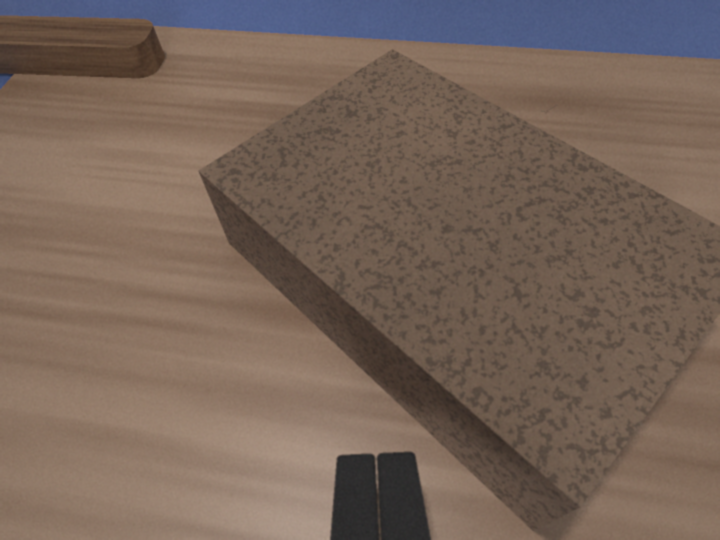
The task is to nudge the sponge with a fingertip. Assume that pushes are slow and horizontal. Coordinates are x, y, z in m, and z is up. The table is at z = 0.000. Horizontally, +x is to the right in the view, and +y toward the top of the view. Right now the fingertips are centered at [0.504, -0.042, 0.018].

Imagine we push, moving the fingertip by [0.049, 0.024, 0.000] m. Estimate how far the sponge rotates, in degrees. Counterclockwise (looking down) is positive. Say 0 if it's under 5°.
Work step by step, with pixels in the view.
The push goes from [376, 475] to [627, 342].
In the view, it goes mostly right.
The center of mass is at [449, 246]. Projected to the push's height, it's at [451, 236].
The push's line passes below the center of mass.
Pushing right, below the center of mass, turns it counterclockwise.
Answer: 33
